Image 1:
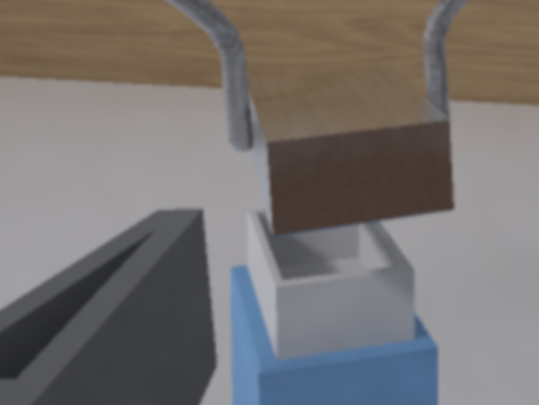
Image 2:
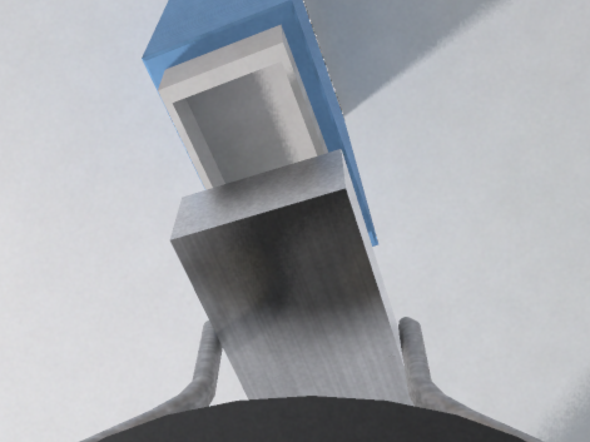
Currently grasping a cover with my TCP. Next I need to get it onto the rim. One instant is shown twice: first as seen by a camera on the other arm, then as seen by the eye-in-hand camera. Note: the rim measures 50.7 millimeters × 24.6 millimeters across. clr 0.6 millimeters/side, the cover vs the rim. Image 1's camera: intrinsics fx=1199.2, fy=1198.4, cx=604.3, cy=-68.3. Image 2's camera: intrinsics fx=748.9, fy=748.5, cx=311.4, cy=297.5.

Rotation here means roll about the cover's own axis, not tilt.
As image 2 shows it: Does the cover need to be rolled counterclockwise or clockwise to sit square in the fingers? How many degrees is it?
18 degrees clockwise
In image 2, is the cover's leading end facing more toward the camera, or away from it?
away
